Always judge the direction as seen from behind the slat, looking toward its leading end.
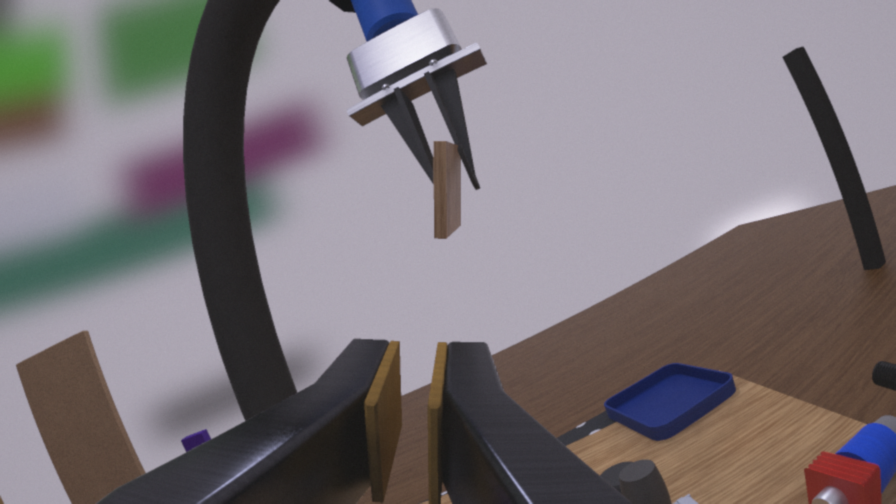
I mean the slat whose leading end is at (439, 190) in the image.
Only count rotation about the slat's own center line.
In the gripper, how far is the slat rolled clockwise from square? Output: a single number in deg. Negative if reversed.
-25
